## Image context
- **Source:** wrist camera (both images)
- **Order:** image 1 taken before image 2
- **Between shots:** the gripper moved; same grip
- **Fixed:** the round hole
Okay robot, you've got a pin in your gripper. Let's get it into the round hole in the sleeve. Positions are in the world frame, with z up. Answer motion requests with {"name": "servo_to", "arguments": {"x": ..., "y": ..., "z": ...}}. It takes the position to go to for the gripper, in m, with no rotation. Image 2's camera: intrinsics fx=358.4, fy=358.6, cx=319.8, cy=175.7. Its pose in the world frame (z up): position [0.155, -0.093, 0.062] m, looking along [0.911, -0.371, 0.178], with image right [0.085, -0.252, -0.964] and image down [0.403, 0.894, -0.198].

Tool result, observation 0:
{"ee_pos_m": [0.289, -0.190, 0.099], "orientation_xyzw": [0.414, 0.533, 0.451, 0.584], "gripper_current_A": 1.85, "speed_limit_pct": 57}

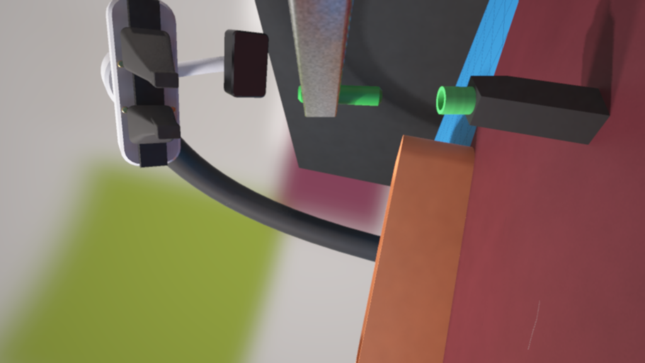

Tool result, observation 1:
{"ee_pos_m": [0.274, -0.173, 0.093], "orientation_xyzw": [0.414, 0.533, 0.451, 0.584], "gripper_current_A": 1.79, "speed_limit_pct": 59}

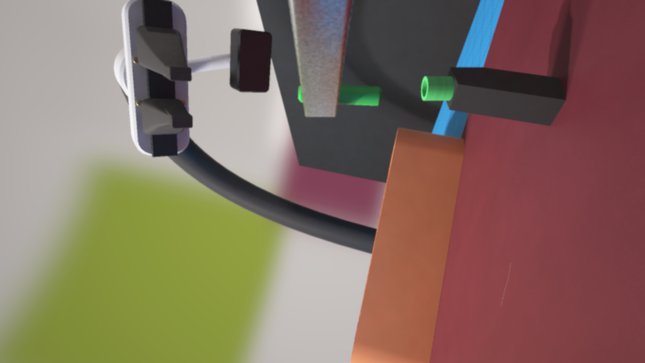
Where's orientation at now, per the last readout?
[0.414, 0.533, 0.451, 0.584]

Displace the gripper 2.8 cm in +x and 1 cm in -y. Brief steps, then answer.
Now at [0.274, -0.173, 0.093]
Move by [0.028, -0.010, 0.000]
x: 0.274 + 0.028 = 0.302
y: -0.173 - 0.010 = -0.183
z: 0.093 + 0.000 = 0.093
Final answer: {"name": "servo_to", "arguments": {"x": 0.302, "y": -0.183, "z": 0.093}}
